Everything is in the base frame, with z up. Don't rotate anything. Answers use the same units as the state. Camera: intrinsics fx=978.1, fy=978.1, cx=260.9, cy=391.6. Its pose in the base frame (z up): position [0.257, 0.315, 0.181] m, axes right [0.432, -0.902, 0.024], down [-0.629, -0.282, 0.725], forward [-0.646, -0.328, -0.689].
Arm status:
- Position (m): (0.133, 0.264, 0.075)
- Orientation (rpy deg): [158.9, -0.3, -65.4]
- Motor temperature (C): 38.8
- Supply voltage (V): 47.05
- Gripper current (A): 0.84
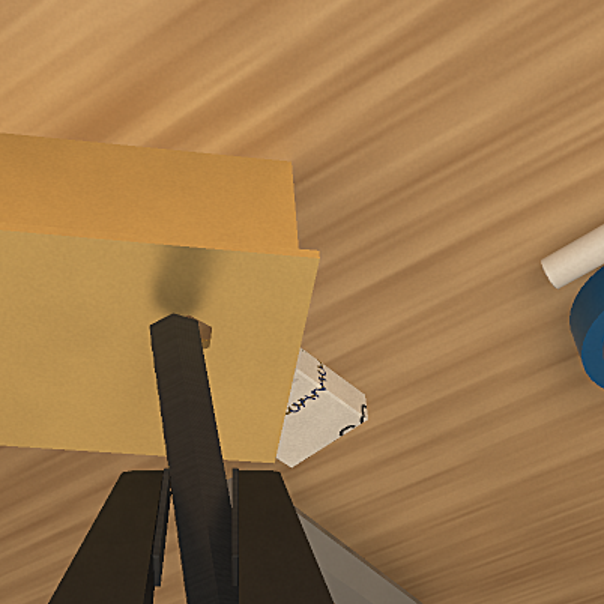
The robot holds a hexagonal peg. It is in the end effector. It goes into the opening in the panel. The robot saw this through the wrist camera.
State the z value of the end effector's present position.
0.075 m
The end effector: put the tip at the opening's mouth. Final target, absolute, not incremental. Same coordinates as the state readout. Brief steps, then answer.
Now at (0.133, 0.264, 0.075)
Move by (-0.004, -0.004, -0.005)
x: 0.133 - 0.004 = 0.129
y: 0.264 - 0.004 = 0.260
z: 0.075 - 0.005 = 0.070
Answer: (0.129, 0.260, 0.070)
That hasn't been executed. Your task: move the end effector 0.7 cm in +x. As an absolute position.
(0.140, 0.264, 0.075)
